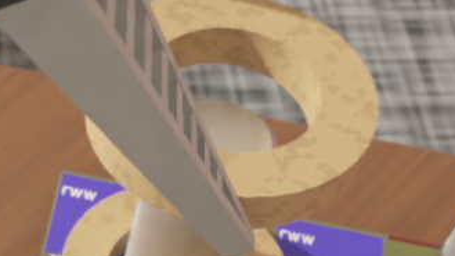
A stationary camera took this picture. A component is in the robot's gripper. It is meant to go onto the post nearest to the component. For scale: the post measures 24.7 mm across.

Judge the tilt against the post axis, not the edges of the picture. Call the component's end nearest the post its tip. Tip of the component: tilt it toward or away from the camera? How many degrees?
Away, 3°
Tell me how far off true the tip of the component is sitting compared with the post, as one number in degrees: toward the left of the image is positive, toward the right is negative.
-2°
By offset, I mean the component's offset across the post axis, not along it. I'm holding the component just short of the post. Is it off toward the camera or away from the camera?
It's off away from the camera.
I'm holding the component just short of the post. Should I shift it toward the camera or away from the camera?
I should shift it toward the camera.
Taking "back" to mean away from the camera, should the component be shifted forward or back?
forward
